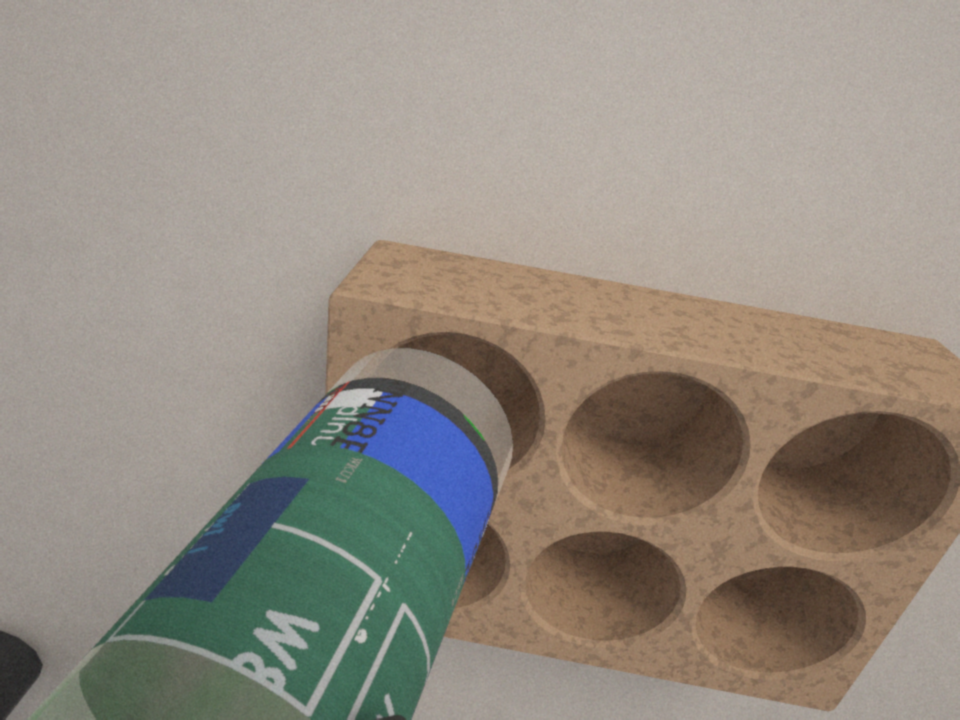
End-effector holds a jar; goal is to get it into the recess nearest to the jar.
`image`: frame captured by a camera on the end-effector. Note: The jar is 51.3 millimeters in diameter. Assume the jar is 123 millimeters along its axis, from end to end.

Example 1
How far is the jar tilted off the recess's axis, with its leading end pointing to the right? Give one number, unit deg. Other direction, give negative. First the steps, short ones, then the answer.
Leading end at (423, 427)
50 mm back along its center line: (337, 565)
If it were straight, that would be at (377, 566)
The difference has a component of 39.4 px to the left
At about 4.88 px/mm, that's 39.4 / 4.88 = 8.1 mm
Its back end leans asin(8.1 / 50) = 9° that way, so its leading end points to the right
So: 9

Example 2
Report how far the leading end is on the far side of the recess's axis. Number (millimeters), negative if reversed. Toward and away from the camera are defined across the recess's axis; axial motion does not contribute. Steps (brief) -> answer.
Leading end at (423, 427), recess at (451, 416)
Gap along the axis ≈ 25.8 mm
Pushed straight in, it lands at (438, 380)
Its miss has a component of 31.0 px nearer to the camera
Scale that way ≈ 2.67 px/mm
Offset = 31.0 / 2.67 = 11.6 mm
So: -11.6

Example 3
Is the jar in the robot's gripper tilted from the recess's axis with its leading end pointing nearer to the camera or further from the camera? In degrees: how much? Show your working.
Leading end at (423, 427)
50 mm back along its center line: (337, 565)
If it were straight, that would be at (377, 566)
The difference has a component of 13.4 px further from the camera
At about 3.4 px/mm, that's 13.4 / 3.4 = 3.9 mm
Its back end leans asin(3.9 / 50) = 4° that way, so its leading end points nearer to the camera
So: Nearer, 4°
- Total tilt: 10°
